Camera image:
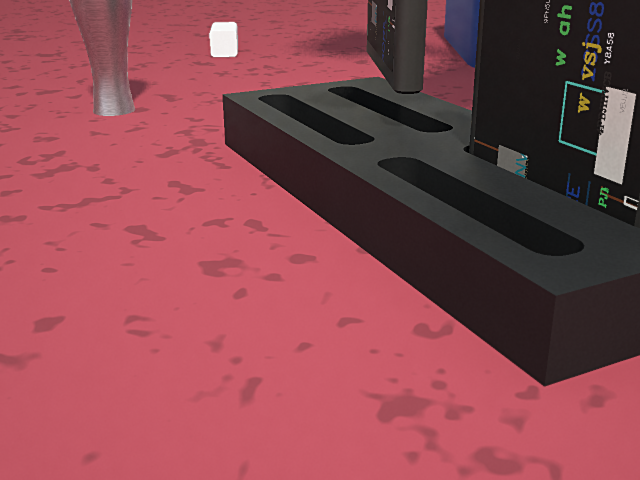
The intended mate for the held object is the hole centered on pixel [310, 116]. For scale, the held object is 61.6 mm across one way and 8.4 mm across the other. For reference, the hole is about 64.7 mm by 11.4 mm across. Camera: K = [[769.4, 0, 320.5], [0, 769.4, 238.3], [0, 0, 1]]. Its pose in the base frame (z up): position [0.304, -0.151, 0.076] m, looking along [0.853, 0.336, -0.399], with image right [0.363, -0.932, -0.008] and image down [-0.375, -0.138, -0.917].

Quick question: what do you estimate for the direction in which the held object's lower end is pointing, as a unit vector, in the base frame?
[0.01, 0.01, -1.00]
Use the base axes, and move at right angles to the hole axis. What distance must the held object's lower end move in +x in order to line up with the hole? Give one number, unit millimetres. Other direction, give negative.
-18
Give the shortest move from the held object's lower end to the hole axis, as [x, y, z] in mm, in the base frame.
[-18.3, 19.5, 0.0]
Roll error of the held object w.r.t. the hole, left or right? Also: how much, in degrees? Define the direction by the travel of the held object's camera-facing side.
left, 22 deg
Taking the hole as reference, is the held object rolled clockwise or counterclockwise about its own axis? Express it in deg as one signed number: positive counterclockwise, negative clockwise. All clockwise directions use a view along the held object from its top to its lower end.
-22
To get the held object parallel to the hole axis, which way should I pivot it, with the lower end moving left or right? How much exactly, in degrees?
0 deg
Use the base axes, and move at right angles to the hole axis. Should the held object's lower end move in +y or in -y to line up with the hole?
+y
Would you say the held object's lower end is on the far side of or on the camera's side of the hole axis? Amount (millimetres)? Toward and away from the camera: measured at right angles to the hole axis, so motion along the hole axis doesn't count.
far side, 11 mm
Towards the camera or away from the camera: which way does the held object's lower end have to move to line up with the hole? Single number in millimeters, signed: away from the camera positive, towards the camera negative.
-11
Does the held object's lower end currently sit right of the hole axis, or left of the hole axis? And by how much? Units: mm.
right, 24 mm
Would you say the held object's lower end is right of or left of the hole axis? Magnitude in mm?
right, 24 mm
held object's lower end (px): (391, 71)
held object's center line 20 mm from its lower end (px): (394, 3)
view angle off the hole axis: 75 deg
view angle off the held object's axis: 78 deg
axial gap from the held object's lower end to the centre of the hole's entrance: 11 mm
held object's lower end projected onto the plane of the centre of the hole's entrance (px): (390, 107)
